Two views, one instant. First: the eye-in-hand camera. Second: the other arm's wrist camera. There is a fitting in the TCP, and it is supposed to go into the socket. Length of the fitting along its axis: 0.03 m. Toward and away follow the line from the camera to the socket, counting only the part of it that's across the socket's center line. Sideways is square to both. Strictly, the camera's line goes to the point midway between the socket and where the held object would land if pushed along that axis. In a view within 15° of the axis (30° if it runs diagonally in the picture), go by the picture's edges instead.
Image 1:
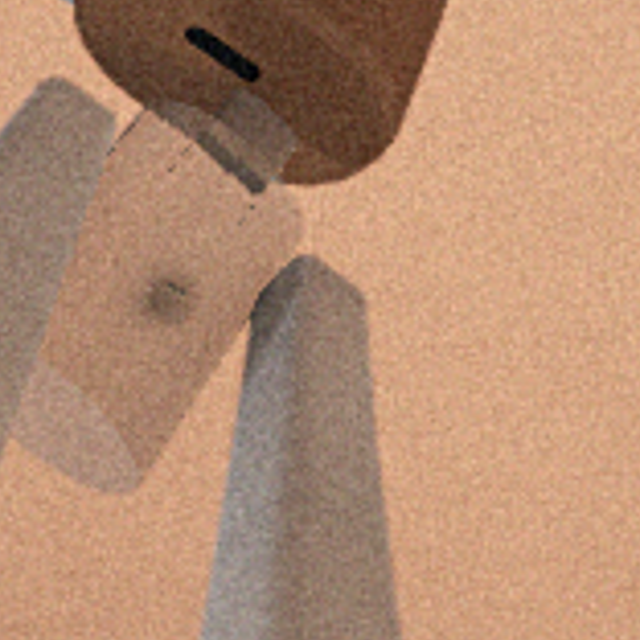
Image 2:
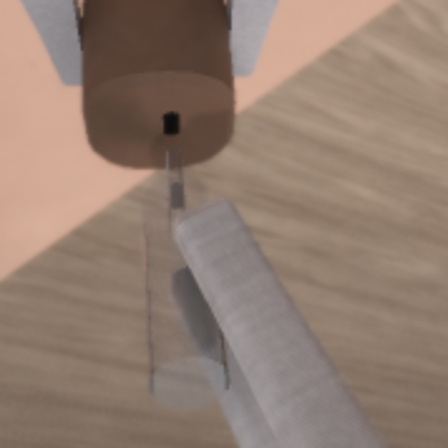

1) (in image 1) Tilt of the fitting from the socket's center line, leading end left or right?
right
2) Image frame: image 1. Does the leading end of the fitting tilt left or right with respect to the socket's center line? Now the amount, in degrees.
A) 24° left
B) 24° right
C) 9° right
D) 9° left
C
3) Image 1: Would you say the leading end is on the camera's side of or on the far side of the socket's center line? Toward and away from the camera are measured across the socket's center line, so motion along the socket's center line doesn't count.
far side
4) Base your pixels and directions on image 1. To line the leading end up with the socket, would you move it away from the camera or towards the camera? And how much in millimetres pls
1 mm towards
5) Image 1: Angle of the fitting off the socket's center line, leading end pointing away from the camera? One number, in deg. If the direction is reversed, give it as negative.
3
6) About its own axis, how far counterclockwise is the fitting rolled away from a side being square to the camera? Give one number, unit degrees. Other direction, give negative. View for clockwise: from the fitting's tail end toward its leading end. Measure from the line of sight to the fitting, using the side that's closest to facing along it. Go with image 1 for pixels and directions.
-10
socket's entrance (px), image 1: (223, 54)
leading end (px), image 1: (265, 116)
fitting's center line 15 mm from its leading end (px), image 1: (164, 250)
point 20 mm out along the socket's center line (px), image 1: (117, 259)
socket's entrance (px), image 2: (171, 123)
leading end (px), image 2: (173, 159)
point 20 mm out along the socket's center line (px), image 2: (180, 277)
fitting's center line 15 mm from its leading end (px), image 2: (180, 263)
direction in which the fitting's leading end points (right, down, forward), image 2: [-0.04, -0.74, 0.67]
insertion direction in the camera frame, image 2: [-0.04, -0.84, 0.54]
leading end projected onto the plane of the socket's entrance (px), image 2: (172, 141)
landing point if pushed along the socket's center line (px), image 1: (277, 91)
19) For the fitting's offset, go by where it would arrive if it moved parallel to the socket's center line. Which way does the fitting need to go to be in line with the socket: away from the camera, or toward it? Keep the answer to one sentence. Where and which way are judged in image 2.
It needs to go toward the camera.
